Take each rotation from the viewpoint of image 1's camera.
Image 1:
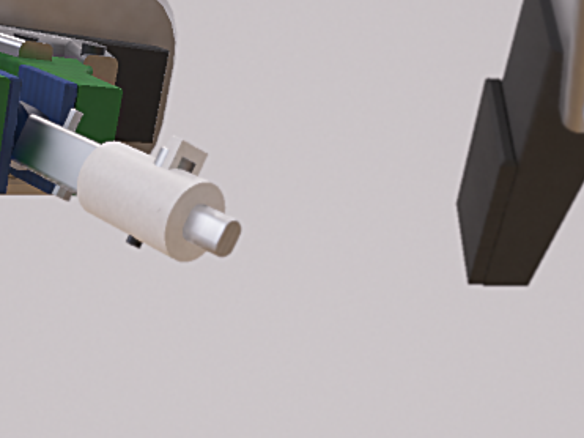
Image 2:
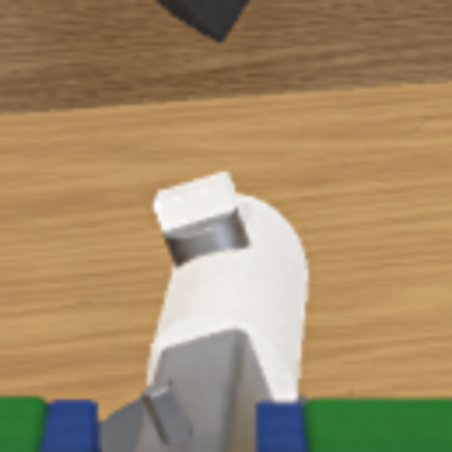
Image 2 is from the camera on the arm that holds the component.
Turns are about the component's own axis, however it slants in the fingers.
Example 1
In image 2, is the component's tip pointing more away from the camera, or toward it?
away
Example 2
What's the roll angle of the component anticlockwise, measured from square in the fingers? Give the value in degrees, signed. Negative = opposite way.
-20
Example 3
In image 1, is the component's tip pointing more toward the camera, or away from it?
toward
